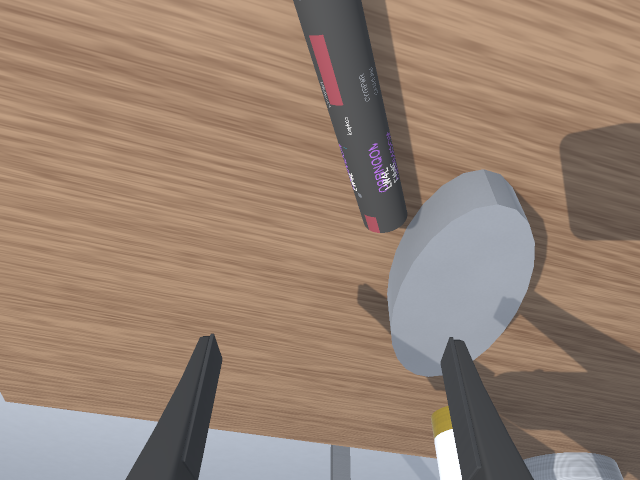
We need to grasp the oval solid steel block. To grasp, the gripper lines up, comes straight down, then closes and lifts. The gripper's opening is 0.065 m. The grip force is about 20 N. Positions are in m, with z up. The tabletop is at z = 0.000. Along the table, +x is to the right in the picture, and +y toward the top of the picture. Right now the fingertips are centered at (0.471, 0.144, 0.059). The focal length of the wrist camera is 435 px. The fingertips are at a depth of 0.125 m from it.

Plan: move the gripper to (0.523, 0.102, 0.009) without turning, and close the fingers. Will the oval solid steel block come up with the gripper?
Yes

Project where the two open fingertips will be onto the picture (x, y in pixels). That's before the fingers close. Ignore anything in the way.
(374, 300) and (524, 301)

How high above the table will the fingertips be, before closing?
0.009 m

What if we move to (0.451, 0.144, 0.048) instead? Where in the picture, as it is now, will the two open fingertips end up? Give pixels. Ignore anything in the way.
(160, 312) and (370, 315)

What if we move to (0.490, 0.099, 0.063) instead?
(291, 424) and (475, 428)

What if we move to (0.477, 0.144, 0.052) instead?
(243, 327) and (461, 330)
